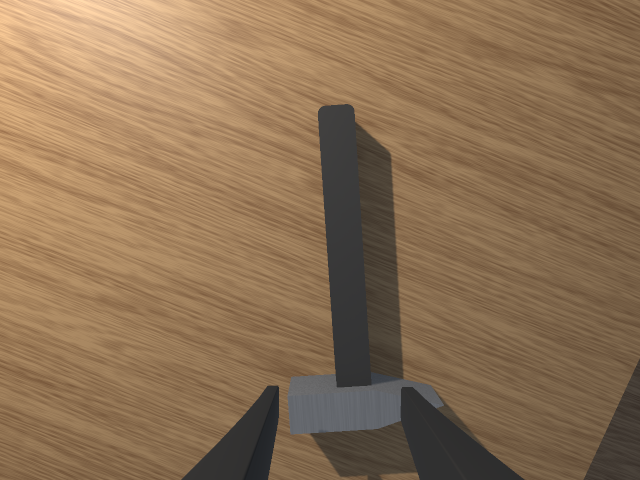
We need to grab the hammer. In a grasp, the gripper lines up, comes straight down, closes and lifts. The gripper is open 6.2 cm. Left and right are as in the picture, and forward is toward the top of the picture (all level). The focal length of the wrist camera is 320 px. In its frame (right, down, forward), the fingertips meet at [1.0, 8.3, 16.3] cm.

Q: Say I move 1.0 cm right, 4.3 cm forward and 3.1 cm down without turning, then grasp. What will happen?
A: It's held firmly, and lifts cleanly.

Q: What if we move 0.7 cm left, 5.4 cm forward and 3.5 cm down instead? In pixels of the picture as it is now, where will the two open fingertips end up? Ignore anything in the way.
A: [274, 283] and [376, 284]
